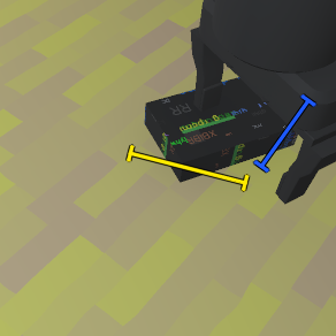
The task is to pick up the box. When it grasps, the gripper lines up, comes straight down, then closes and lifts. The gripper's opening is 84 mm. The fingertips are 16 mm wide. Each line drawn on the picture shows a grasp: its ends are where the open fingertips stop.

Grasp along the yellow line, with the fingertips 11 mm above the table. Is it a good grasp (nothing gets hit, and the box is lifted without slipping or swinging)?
No.
